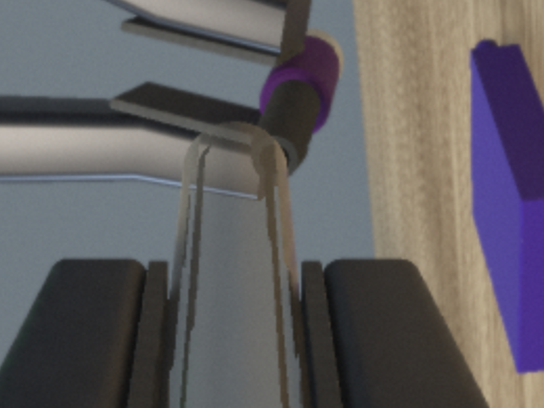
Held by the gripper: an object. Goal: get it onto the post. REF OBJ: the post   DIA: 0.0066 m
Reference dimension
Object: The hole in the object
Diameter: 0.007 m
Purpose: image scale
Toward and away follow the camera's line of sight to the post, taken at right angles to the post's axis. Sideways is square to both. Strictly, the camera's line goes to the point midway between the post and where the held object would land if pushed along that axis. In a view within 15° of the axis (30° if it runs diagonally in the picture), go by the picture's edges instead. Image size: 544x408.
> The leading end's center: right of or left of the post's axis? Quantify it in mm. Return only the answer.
3.3 mm left
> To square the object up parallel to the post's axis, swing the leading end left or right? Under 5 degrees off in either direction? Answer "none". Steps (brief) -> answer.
Leading end at (235, 169)
30 mm back along its center line: (234, 347)
If it were straight, that would be at (172, 304)
The difference has a component of 73.7 px right
At about 14.47 px/mm, that's 73.7 / 14.47 = 5.1 mm
Its back end leans asin(5.1 / 30) = 10° that way, so its leading end points left
Answer: right
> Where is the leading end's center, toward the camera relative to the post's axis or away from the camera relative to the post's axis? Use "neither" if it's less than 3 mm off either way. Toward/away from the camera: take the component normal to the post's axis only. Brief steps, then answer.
Leading end at (235, 169), post at (274, 158)
Gap along the axis ≈ 19.3 mm
Pushed straight on, it lands at (260, 114)
Its miss has a component of 34.9 px toward the camera
Scale that way ≈ 8.78 px/mm
Offset = 34.9 / 8.78 = 4.0 mm
Answer: toward
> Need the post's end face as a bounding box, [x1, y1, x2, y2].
[251, 136, 297, 181]
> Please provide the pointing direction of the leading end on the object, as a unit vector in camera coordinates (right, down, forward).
[0.00, -0.19, 0.98]
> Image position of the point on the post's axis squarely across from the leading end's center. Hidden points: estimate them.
(251, 221)
